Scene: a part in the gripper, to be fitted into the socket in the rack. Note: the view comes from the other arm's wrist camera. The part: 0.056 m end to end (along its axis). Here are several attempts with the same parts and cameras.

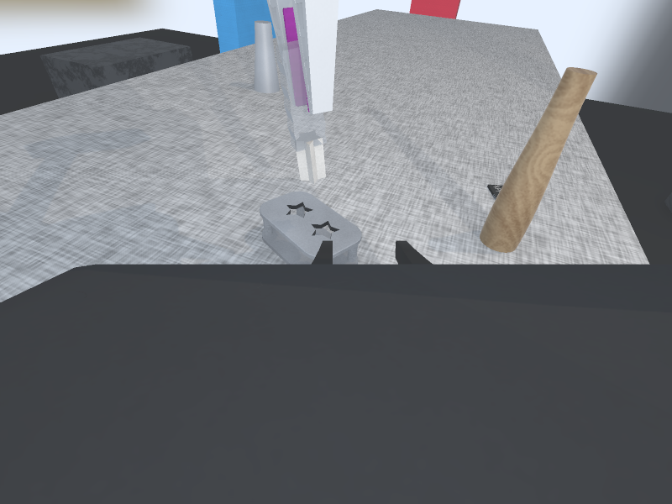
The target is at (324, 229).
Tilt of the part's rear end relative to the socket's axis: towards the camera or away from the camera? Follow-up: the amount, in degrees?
8° towards

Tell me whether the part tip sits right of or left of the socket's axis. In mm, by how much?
6.7 mm left

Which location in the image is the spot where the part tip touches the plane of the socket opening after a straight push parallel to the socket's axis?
(311, 224)

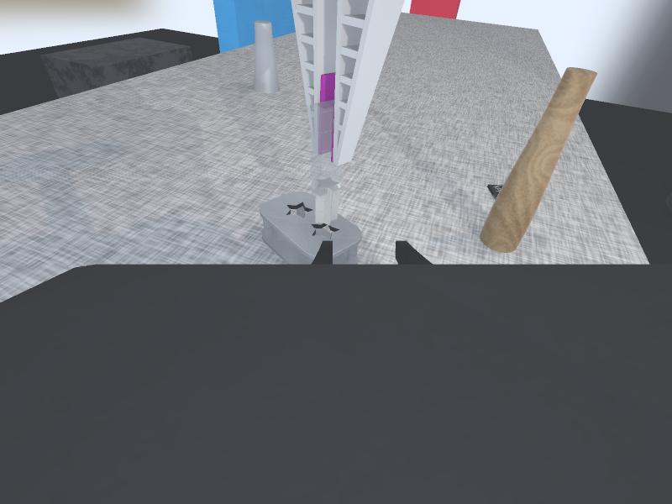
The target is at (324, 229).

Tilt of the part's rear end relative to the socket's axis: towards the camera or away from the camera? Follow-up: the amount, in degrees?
0°

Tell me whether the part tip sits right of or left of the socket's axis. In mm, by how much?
0.0 mm

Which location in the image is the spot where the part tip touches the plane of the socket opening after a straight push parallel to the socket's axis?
(324, 229)

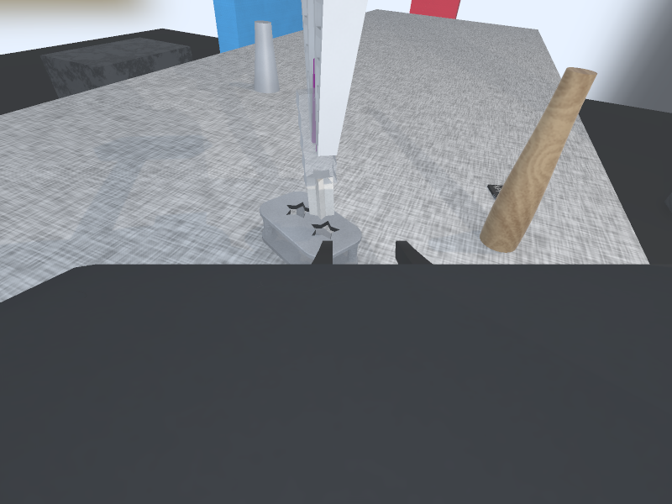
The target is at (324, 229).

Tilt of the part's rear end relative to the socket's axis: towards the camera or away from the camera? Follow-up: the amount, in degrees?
1° towards

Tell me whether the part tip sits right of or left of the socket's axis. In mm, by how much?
1.5 mm left

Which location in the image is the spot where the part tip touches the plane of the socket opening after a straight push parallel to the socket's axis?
(321, 232)

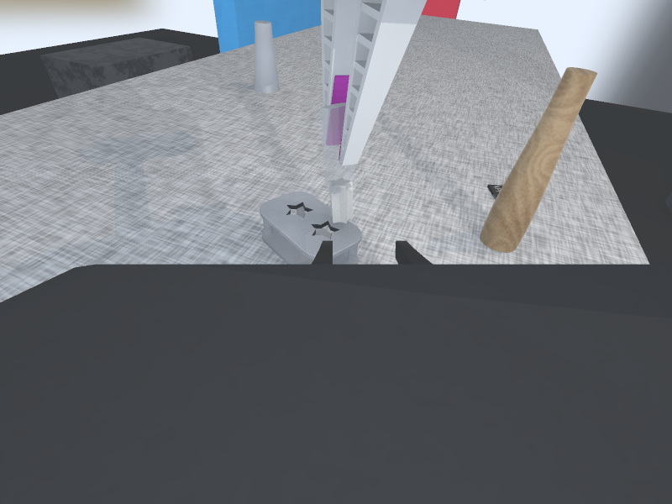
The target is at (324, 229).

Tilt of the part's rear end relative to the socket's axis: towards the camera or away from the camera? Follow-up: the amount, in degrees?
7° away

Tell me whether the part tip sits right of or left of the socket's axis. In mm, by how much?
8.5 mm right

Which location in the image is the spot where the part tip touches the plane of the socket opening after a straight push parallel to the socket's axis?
(341, 222)

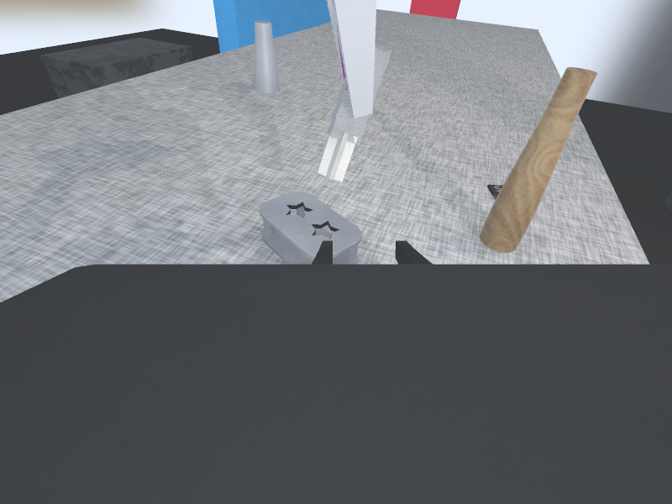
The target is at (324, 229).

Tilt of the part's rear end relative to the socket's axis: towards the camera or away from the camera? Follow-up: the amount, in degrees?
20° away

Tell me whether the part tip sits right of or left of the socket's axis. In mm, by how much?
1.3 mm right

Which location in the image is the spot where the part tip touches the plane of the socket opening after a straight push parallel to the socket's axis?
(327, 228)

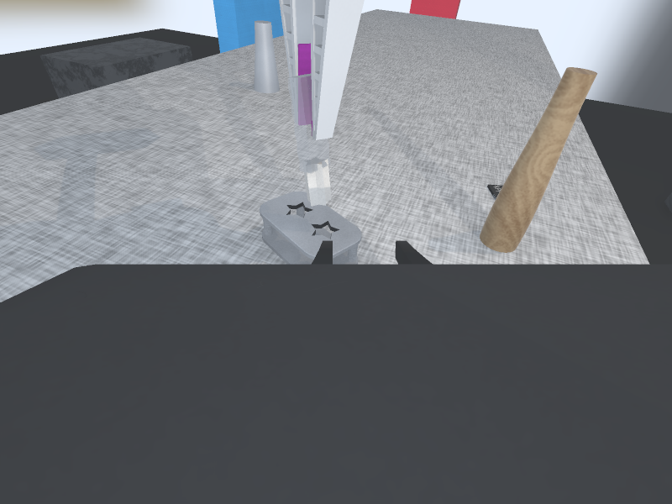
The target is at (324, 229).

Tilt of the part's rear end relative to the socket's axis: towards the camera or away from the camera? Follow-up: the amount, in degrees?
8° away

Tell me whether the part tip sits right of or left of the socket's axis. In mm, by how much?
3.2 mm left

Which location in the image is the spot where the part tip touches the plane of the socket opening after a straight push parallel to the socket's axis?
(318, 225)

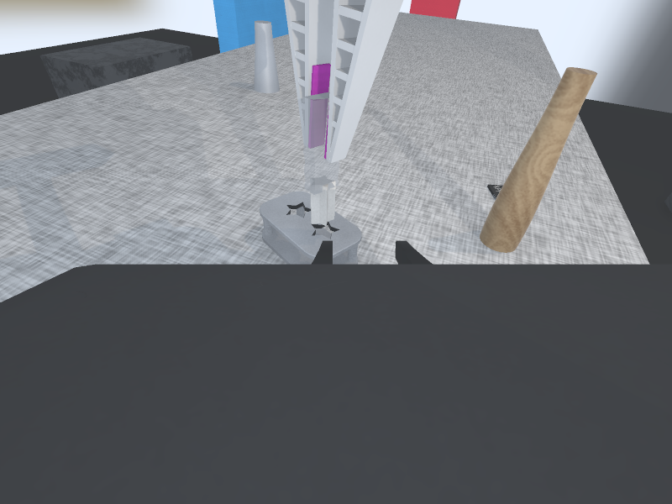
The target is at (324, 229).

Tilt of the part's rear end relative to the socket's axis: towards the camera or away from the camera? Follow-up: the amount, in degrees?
2° away

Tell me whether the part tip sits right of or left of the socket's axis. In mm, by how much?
1.7 mm left

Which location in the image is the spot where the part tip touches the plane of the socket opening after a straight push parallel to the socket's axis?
(320, 236)

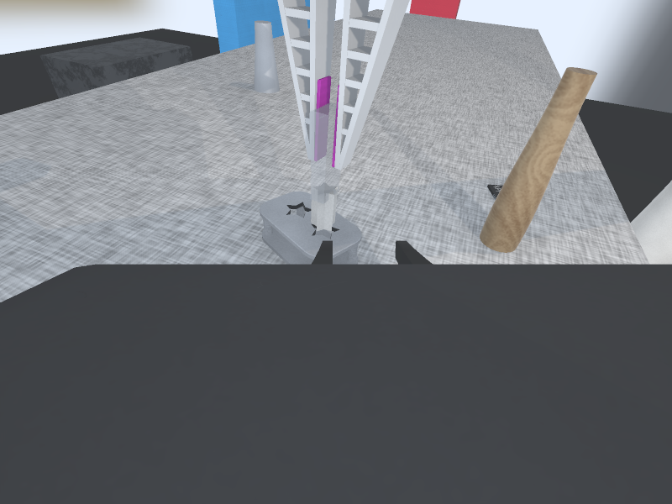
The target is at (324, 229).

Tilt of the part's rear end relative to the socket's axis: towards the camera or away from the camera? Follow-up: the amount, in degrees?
0°

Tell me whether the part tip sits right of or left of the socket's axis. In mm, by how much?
0.7 mm left

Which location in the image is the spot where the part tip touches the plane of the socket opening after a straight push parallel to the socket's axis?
(322, 235)
